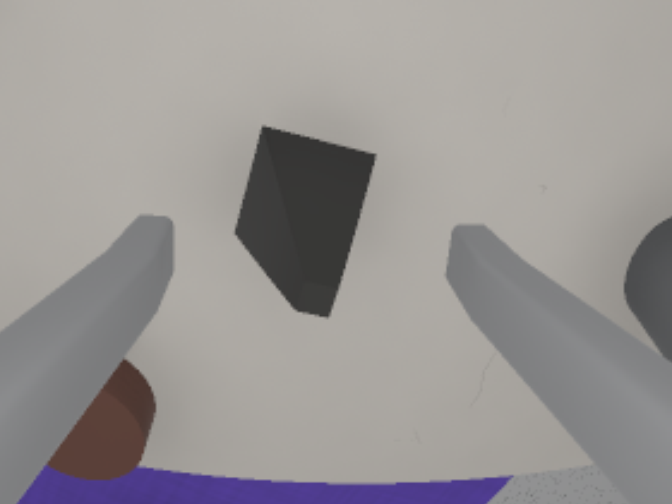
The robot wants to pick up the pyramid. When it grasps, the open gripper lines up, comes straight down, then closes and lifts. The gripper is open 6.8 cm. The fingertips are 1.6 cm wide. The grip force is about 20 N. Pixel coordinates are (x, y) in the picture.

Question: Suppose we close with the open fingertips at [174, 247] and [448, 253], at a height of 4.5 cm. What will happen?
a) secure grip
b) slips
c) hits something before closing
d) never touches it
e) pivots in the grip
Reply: a
